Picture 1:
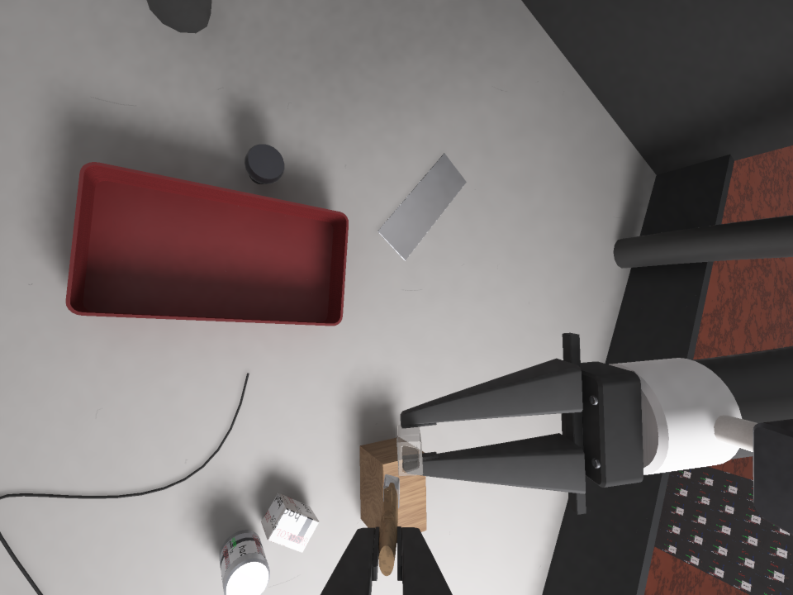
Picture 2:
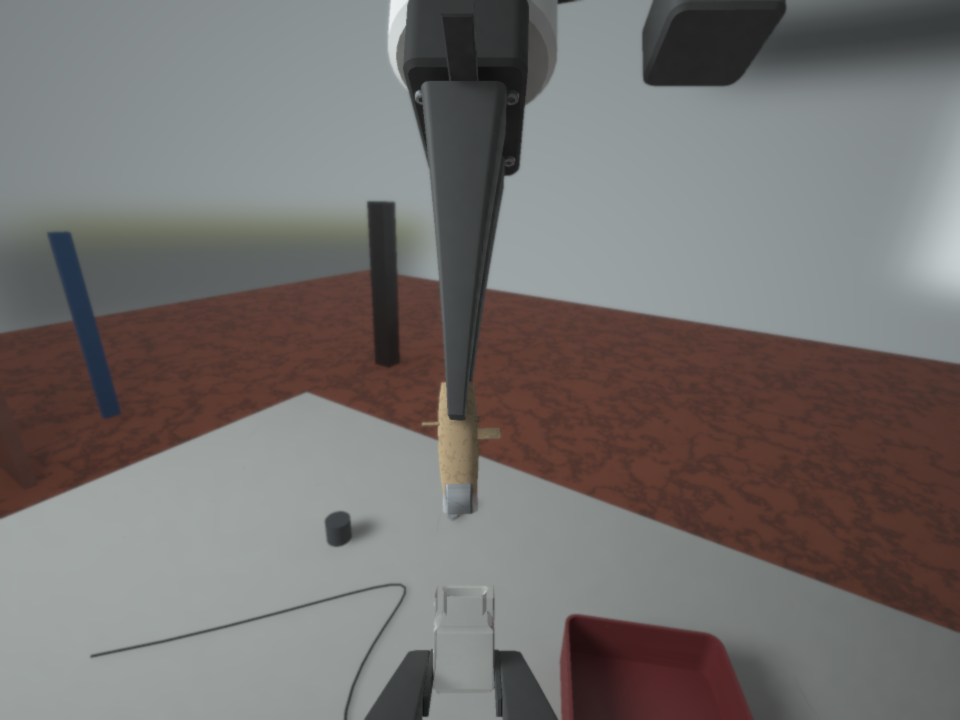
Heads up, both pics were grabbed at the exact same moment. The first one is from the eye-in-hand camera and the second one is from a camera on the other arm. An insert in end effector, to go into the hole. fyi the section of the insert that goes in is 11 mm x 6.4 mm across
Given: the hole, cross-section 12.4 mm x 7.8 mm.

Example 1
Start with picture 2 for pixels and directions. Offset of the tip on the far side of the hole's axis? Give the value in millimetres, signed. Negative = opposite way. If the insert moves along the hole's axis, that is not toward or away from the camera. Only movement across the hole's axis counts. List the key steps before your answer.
Picture 2: tip at (460, 512), hole at (464, 590)
Picture 1: tip at (392, 486), hole at (410, 458)
Let g be the gap along the axis, d the offset away from picture 2's camera, and s the offset to the right in picture 2
s ≈ -1.7 mm
In picture 2 it looks 21.5 mm out along the axis: 0.95 g + 0.3 d = 21.5
In picture 1 it looks -8.2 mm across the axis (right is positive): -1.0 d - 0.03 s = -8.2
Solving: g = 20.0 mm, d = 8.3 mm
=> 8.3
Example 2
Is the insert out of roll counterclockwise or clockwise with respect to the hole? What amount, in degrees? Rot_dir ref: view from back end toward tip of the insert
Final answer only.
Clockwise, 3°
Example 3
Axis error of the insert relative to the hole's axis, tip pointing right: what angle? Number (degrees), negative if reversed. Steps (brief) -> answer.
Tip at (460, 512)
20 mm back along its center line: (458, 447)
If it were straight, that would be at (460, 447)
The difference has a component of 2.3 px left
At about 3.15 px/mm, that's 2.3 / 3.15 = 0.7 mm
Its back end leans asin(0.7 / 20) = 2° that way, so its tip points right
=> 2
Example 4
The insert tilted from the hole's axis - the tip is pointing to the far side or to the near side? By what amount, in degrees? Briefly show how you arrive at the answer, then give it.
If it were straight, the insert would be seen about 81° from end-on
It's seen about 82° from end-on
Its back end leans 82 - 81 = 1° to the far side, so its tip points to the near side
=> Near side, 1°
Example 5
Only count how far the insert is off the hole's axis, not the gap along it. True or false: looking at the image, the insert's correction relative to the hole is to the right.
True
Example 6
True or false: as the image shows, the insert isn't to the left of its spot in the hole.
False
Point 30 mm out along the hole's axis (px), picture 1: (411, 494)
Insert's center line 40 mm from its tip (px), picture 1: (386, 559)
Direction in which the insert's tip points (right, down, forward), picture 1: [0.03, -0.07, 1.00]
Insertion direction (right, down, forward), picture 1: [0.01, -0.03, 1.00]
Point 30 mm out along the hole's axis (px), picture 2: (466, 481)
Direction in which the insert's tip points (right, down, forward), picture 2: [0.03, 0.98, -0.19]
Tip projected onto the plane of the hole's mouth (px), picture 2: (459, 581)
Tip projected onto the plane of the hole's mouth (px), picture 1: (393, 463)
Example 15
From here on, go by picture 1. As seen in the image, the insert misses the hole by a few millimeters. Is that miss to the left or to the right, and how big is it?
To the left, 8.1 mm
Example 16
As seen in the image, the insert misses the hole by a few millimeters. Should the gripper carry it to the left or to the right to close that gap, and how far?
To the right, 8.1 mm
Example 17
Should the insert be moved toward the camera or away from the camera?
toward the camera
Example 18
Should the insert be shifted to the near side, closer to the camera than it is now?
Yes
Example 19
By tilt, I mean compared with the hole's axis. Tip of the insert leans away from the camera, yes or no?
No
